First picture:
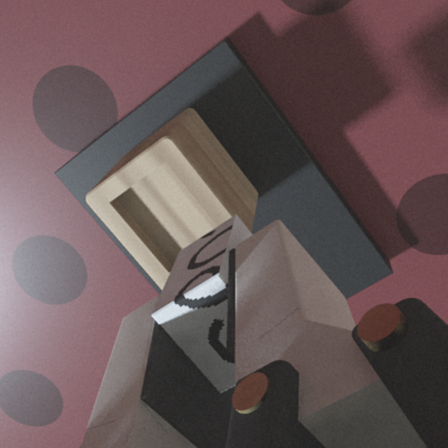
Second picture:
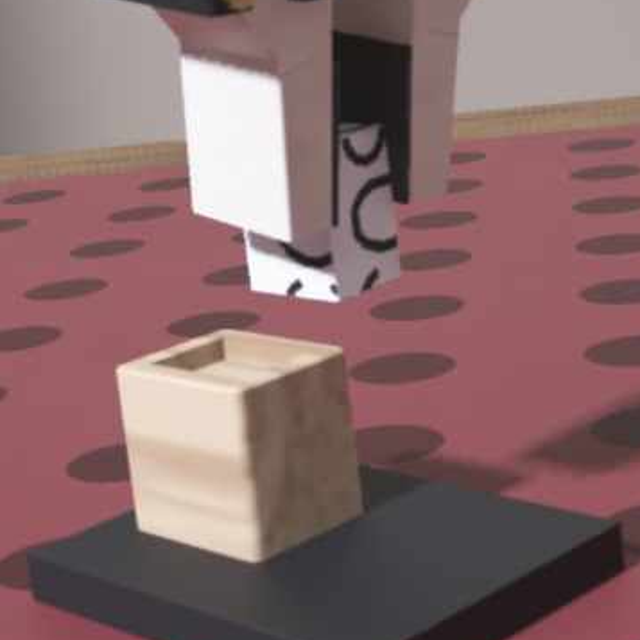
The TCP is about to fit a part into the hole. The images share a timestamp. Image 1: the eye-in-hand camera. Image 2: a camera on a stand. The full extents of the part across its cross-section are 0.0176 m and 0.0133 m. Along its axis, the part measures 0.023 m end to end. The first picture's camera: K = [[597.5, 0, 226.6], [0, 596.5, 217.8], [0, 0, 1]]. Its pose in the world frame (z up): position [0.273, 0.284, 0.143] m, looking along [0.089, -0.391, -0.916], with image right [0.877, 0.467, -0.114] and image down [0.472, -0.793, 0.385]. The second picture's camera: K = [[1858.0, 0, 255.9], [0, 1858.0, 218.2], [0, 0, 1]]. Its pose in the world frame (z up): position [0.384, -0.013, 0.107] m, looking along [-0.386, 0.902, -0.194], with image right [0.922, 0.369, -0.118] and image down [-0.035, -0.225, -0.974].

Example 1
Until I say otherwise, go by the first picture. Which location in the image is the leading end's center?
(236, 267)

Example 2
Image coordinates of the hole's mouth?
(167, 219)

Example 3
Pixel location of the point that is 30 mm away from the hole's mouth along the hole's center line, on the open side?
(127, 293)

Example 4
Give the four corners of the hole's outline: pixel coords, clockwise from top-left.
(109, 202), (165, 161), (225, 236), (168, 272)

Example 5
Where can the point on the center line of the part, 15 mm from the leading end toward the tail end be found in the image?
(226, 310)

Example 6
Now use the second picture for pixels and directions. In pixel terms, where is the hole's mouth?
(229, 357)

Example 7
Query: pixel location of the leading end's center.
(326, 285)

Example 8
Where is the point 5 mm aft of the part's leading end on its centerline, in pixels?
(322, 252)

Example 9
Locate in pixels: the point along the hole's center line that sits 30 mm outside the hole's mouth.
(204, 160)

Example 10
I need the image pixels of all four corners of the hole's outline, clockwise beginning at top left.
(149, 363), (222, 337), (310, 351), (236, 379)

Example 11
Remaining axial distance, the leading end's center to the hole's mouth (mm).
10.1 mm

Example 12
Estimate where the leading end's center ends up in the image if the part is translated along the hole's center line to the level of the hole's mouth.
(334, 351)

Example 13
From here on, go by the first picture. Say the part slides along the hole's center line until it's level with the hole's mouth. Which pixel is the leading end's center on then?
(241, 244)

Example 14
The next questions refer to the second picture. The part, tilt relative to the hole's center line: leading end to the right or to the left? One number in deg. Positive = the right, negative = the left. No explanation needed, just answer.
+1

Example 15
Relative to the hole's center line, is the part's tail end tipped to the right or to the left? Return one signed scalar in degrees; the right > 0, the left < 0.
-1

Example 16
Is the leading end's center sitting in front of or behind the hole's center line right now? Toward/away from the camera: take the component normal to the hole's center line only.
in front

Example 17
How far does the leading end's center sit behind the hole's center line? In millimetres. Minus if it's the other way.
-3.5
